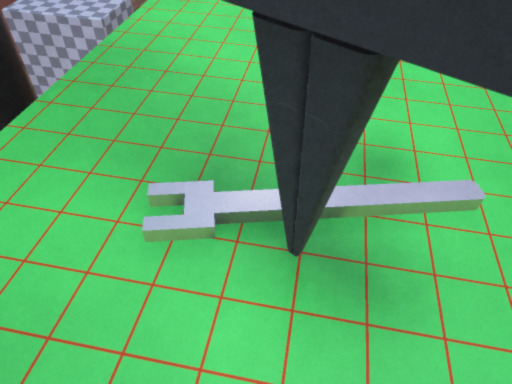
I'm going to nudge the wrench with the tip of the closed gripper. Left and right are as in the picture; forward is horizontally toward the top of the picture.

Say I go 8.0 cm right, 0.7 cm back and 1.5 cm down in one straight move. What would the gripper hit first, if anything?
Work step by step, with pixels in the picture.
Path of the gripper's tip: (294, 252) to (454, 284)
Height above the table: 0.5 cm to -1.1 cm
After 2.7 cm, a finger hits the table at (350, 267).
Answer: The table
